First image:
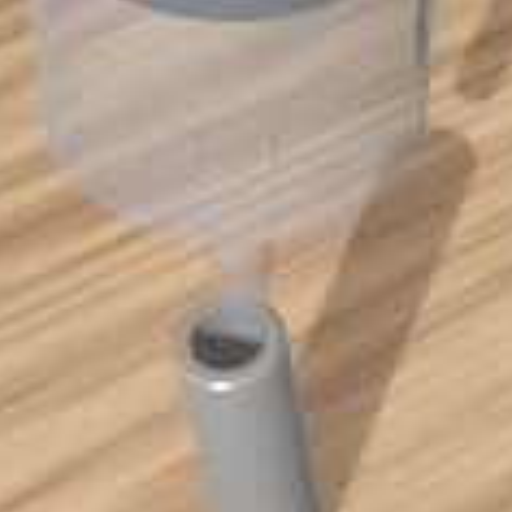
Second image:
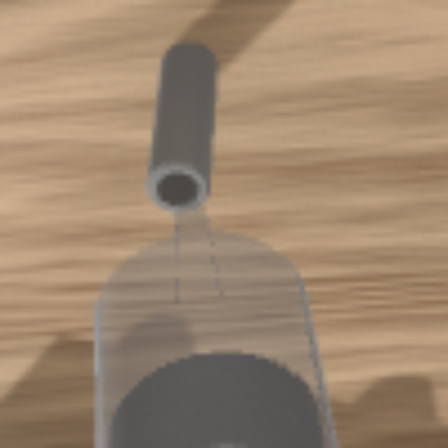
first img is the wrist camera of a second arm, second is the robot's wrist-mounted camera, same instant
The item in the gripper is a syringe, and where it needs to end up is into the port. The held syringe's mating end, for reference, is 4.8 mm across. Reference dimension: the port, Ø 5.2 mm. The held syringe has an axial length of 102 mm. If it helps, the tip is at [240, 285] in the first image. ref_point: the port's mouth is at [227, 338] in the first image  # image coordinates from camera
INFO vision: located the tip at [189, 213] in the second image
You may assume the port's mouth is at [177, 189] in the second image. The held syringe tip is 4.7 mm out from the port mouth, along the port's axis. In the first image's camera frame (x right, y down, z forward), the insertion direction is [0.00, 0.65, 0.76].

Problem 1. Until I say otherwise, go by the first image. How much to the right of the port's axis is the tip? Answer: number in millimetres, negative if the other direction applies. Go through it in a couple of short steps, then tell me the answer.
Tip at [240, 285], port at [227, 338]
Gap along the axis ≈ 4.7 mm
Pushed straight in, it lands at [249, 326]
Its miss has a component of 24.1 px to the right
Scale that way ≈ 15.07 px/mm
Offset = 24.1 / 15.07 = 1.6 mm
Answer: 1.6

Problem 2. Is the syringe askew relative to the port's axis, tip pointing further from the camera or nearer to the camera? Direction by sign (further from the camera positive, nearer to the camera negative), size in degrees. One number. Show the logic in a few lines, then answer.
If it were straight, the syringe would be seen about 38° from end-on
It's seen about 40° from end-on
Its back end leans 40 - 38 = 2° further from the camera, so its tip points nearer to the camera
Answer: -2

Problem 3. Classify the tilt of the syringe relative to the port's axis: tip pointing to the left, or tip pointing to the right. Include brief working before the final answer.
Tip at [240, 285]
20 mm back along its center line: [236, 69]
If it were straight, that would be at [196, 84]
The difference has a component of 42.1 px to the right
At about 16.91 px/mm, that's 42.1 / 16.91 = 2.5 mm
Its back end leans asin(2.5 / 20) = 7° that way, so its tip points to the left
Answer: left
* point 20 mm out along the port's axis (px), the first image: [183, 147]
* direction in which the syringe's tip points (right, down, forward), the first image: [-0.10, 0.69, 0.71]
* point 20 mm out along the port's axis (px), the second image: [166, 306]
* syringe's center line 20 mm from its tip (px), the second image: [203, 333]
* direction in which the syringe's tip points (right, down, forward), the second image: [-0.12, -0.45, 0.89]
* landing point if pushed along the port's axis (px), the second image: [191, 187]

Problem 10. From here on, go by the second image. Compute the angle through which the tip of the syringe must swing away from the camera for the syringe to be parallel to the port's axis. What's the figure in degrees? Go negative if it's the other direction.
-1
